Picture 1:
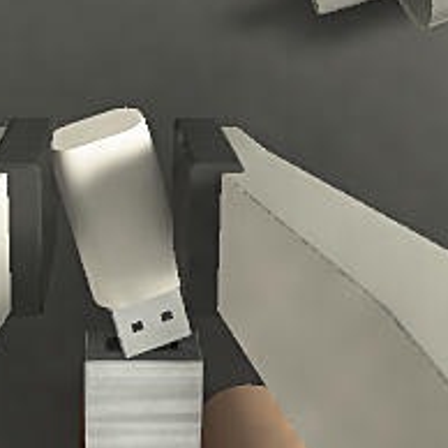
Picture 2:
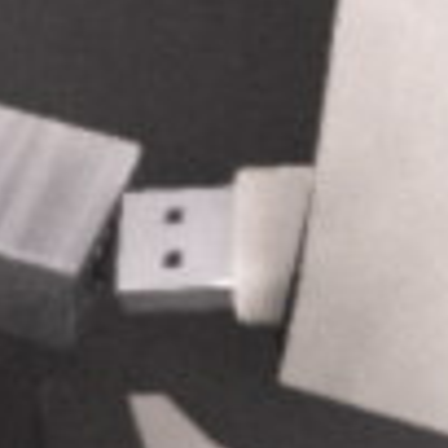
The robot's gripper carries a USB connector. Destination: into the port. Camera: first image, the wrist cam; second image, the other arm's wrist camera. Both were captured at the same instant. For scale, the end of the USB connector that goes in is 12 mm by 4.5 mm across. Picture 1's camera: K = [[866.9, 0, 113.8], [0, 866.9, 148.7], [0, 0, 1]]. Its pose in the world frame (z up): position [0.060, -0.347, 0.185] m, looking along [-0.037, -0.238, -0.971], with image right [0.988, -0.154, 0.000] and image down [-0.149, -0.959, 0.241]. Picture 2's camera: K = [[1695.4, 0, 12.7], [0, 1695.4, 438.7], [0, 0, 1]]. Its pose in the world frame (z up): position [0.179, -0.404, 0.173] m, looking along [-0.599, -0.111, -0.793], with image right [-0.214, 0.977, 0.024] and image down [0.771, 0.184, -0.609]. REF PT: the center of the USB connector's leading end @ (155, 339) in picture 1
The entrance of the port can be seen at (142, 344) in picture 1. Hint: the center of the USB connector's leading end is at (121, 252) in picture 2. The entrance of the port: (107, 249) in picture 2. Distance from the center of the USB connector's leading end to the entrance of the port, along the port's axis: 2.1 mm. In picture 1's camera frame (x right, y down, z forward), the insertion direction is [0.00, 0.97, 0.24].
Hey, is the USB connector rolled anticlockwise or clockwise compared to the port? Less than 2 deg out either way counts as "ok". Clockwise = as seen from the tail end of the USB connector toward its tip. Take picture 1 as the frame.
anticlockwise

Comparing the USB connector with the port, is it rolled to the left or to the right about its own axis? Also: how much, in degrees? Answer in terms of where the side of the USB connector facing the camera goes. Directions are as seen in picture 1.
13 deg right

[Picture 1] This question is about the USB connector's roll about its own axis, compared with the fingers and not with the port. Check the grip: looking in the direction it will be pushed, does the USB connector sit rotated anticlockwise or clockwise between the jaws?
It sits rotated anticlockwise between the jaws.

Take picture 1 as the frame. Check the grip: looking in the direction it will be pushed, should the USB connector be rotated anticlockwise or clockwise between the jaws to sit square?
It should be rotated clockwise between the jaws.

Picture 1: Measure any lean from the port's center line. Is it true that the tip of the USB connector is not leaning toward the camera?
Yes

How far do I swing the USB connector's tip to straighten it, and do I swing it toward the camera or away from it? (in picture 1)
13°, toward the camera

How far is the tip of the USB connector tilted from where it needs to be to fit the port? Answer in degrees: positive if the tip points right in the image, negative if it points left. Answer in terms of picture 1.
+13°

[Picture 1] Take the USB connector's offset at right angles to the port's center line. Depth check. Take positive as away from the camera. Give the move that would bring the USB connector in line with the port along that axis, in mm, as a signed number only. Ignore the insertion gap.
+2

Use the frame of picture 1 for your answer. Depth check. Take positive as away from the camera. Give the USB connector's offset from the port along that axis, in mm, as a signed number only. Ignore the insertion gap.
-2
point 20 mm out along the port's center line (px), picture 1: (143, 237)
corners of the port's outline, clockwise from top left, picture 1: (107, 337), (176, 337), (178, 350), (107, 350)
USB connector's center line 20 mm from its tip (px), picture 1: (128, 245)
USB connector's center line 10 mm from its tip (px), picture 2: (218, 247)
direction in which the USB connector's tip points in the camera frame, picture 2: [-0.97, 0.02, 0.22]
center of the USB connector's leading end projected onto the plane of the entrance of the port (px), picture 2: (102, 246)
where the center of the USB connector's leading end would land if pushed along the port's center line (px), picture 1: (155, 350)
